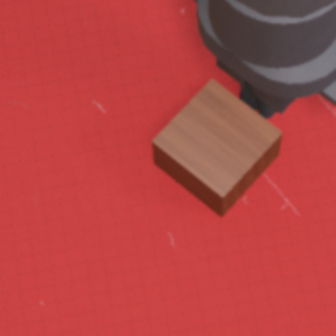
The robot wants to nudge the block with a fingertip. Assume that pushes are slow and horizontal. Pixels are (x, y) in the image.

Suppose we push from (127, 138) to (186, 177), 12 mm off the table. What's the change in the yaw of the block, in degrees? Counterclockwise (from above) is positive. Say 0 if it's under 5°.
37
